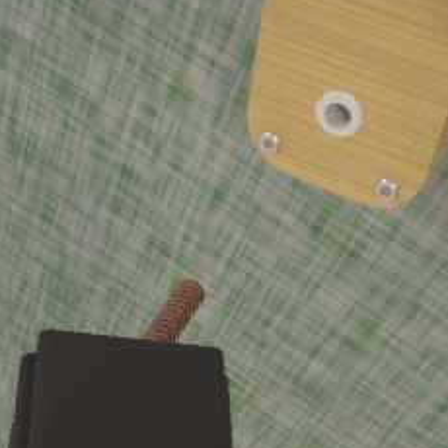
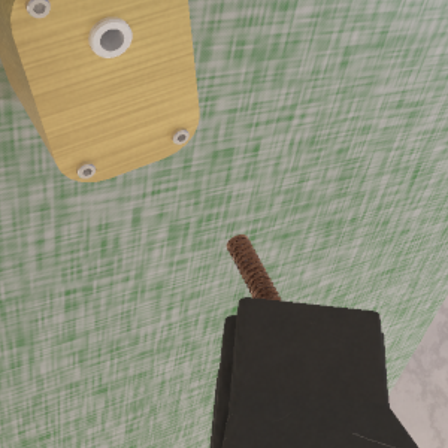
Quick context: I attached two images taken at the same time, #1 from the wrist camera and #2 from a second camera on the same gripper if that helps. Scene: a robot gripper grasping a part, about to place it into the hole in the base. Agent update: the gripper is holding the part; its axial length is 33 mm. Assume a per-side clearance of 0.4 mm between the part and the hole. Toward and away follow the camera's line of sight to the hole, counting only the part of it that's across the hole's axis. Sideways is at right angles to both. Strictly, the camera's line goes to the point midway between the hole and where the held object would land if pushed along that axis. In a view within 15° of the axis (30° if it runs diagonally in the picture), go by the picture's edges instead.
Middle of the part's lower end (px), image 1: x=192, y=289
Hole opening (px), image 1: x=337, y=116
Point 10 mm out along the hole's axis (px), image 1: x=312, y=146
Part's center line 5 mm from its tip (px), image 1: x=176, y=313
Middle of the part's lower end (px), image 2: x=236, y=241
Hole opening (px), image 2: x=112, y=40
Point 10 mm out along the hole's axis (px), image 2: x=134, y=71
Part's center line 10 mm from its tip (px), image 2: x=262, y=289
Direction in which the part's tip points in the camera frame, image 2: [-0.46, -0.78, 0.43]
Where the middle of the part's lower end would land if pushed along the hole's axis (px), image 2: x=108, y=54
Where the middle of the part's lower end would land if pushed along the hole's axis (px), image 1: x=348, y=103

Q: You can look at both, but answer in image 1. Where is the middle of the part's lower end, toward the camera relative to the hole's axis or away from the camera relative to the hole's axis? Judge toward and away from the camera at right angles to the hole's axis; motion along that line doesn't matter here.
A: Toward

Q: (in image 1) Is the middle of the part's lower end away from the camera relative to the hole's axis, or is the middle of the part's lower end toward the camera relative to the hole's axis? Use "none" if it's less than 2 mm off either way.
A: Toward

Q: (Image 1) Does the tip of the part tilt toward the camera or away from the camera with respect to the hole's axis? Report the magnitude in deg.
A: Away, 4°

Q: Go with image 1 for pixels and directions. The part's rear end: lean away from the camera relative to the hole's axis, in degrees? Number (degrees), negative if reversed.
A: -4

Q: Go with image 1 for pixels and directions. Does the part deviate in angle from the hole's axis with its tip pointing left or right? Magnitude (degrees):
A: Left, 4°

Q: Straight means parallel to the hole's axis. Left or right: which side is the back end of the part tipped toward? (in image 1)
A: Right
